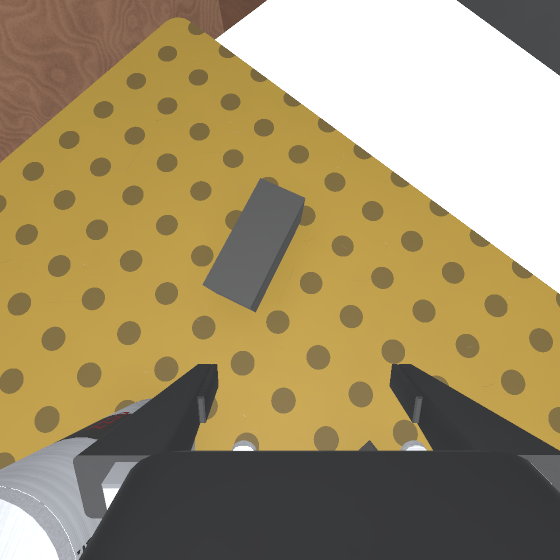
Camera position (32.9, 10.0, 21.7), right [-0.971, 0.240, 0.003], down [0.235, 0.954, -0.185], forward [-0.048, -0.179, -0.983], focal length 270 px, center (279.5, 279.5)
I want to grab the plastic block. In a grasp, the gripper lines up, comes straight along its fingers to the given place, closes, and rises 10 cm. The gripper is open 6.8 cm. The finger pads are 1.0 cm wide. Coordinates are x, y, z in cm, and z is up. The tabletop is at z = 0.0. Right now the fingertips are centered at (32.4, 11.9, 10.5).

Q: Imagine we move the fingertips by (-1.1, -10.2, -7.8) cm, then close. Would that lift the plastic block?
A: Yes

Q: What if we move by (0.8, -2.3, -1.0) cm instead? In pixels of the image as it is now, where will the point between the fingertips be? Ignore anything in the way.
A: (272, 323)

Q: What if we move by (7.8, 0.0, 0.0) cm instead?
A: (105, 426)
